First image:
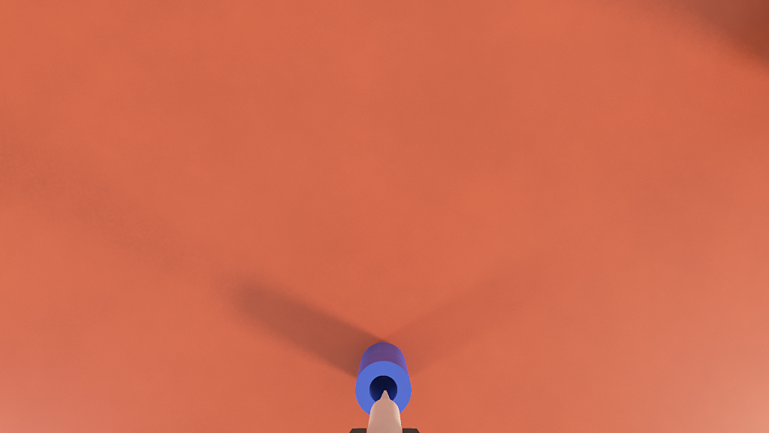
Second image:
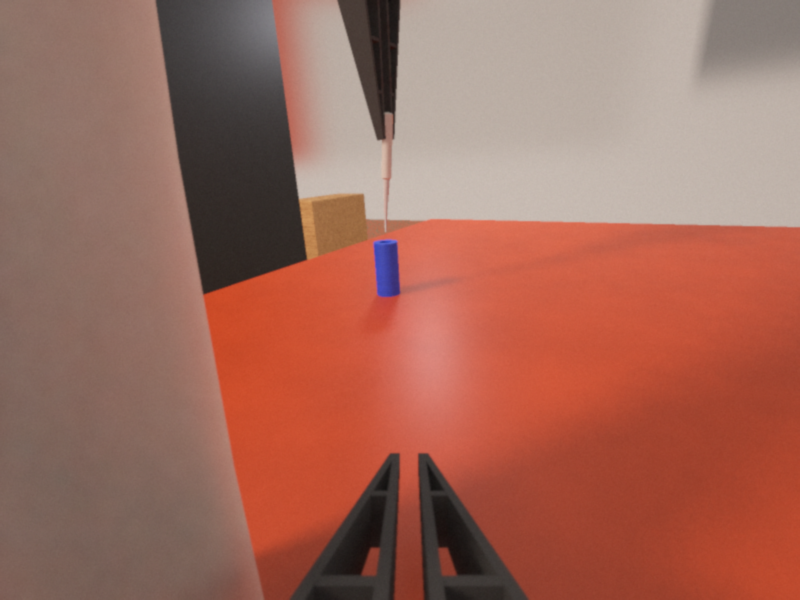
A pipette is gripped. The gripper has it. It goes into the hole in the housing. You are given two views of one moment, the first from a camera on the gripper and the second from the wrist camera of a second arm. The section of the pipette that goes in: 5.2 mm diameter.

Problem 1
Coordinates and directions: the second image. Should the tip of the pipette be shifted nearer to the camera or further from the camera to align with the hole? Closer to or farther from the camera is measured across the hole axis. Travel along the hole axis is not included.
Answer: Further

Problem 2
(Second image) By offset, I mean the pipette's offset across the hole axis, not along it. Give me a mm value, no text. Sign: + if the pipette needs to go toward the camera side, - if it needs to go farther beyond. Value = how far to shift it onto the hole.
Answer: -1

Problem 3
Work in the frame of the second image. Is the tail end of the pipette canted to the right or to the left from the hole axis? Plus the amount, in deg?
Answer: Right, 5 degrees

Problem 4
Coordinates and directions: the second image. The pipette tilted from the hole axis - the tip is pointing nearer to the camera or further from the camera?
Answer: Further

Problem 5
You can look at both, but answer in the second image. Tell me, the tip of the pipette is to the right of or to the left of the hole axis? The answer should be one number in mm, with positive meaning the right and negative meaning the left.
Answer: +1

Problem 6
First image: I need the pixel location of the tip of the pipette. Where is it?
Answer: (385, 391)

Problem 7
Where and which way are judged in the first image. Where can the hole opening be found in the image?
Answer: (383, 389)

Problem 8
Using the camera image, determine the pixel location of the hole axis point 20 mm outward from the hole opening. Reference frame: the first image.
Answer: (383, 404)

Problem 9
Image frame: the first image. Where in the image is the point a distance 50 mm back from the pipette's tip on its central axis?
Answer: (384, 419)

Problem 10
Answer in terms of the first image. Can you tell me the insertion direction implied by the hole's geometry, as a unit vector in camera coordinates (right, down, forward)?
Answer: [0.00, 0.08, 1.00]

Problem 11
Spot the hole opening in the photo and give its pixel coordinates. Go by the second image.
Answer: (385, 241)

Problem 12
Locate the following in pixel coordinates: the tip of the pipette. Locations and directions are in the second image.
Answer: (385, 231)

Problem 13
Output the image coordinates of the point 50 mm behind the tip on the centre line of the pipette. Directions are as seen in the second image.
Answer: (386, 166)

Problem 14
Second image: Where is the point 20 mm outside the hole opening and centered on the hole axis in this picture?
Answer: (383, 217)

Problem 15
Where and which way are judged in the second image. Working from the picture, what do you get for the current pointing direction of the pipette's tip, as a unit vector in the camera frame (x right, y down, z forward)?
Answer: [-0.04, 0.92, 0.38]

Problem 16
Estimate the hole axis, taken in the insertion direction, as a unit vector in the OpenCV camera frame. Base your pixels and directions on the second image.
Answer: [0.04, 0.94, 0.34]

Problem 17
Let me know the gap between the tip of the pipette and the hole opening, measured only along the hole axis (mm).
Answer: 9 mm

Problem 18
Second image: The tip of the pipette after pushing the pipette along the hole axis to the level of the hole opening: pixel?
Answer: (386, 242)

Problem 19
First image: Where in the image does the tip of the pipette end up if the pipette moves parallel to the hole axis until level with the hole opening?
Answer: (385, 386)
